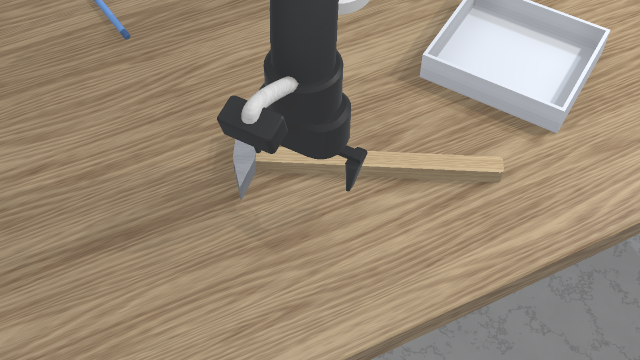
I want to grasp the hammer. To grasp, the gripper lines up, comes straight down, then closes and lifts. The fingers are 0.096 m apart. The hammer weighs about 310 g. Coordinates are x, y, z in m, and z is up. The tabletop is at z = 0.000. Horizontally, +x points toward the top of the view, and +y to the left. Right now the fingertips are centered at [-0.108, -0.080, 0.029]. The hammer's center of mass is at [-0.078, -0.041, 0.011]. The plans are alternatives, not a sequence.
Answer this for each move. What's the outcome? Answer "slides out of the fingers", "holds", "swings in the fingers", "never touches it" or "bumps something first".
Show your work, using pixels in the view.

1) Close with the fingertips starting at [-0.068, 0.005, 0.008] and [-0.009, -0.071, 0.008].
Open fingertips: [223, 149] and [298, 107]
Their height above the table: 0.008 m
Way in: clear.
The fingers overlap it by 0.014 m from their tips.
They meet a corner or a slope.
That's too steep for friction to hold.
Answer: slides out of the fingers

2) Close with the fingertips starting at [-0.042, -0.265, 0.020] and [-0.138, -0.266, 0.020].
Open fingertips: [484, 124] and [497, 198]
Their height above the table: 0.020 m
Way in: clear.
Between the pads: nothing. They close 0.003 m short of it.
Answer: never touches it

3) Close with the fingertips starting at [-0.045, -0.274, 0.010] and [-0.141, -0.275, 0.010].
Open fingertips: [491, 132] and [505, 207]
Their height above the table: 0.010 m
Way in: clear.
The fingers overlap it by 0.007 m from their tips.
Width at the pads: 0.019 m
Once gripped, the pads press on it head-on.
Weight: about 310 g
Center of mass: [267, 155], 0.234 m horizontally from the middle of where it's gripped
That's more twist than the pads can resist.
Answer: swings in the fingers

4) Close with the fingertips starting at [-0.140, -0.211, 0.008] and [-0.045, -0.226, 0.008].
Open fingertips: [439, 207] and [445, 134]
Their height above the table: 0.008 m
Way in: clear.
The fingers overlap it by 0.009 m from their tips.
Width at the pads: 0.020 m
Once gripped, the pads press on it about 5° from head-on.
Weight: about 310 g
Center of mass: [267, 155], 0.179 m horizontally from the middle of where it's gripped
That's more twist than the pads can resist.
Answer: swings in the fingers

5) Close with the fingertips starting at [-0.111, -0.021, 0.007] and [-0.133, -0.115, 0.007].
Open fingertips: [246, 183] and [340, 201]
Their height above the table: 0.007 m
Way in: a finger hits the hammer at [244, 177].
Answer: bumps something first
